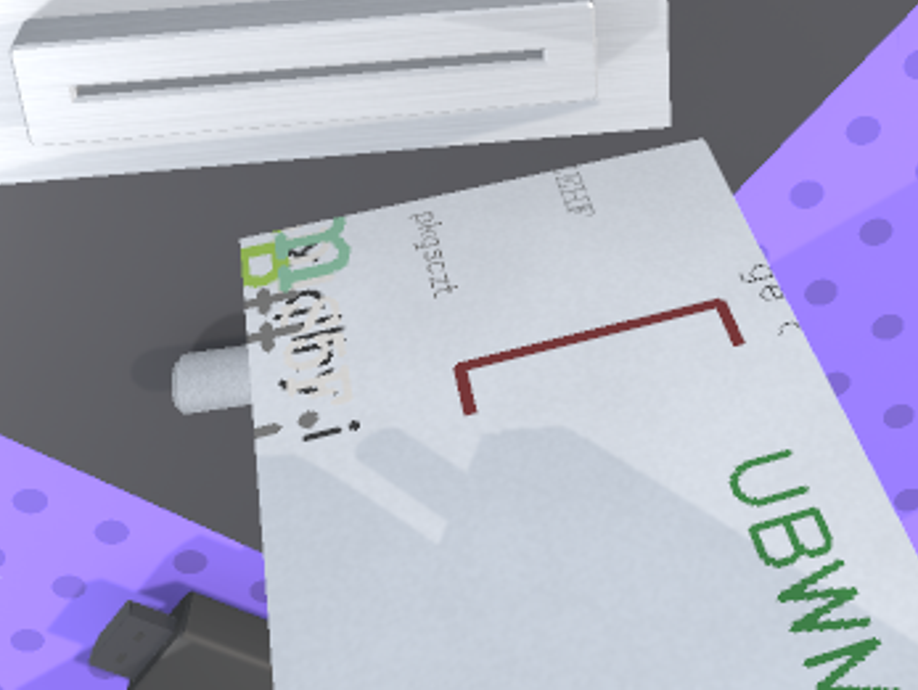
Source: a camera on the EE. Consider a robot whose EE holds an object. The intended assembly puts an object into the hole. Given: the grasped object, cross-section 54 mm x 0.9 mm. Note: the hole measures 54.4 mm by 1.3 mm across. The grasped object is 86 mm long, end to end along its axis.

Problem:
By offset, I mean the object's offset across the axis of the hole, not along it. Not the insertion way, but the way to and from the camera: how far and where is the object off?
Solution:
6.6 mm too far from the camera
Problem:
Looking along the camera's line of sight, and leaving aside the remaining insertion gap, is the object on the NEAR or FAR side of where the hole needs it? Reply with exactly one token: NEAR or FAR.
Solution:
FAR
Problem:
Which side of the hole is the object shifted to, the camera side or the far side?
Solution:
The far side, 6.6 mm.
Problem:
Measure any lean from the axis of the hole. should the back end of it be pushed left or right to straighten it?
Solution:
left
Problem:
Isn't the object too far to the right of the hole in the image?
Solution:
Yes
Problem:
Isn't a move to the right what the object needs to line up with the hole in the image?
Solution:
No
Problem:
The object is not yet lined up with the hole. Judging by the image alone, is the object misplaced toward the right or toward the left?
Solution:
Toward the right
